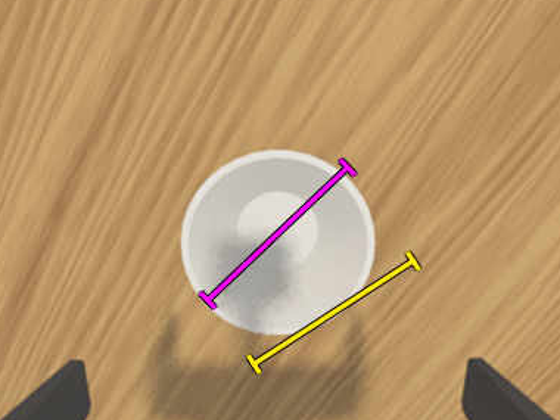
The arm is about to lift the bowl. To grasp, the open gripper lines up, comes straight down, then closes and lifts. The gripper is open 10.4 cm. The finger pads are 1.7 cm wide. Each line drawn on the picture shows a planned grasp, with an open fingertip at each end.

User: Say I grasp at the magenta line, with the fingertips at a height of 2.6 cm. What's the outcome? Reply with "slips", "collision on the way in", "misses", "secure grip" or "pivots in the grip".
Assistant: secure grip
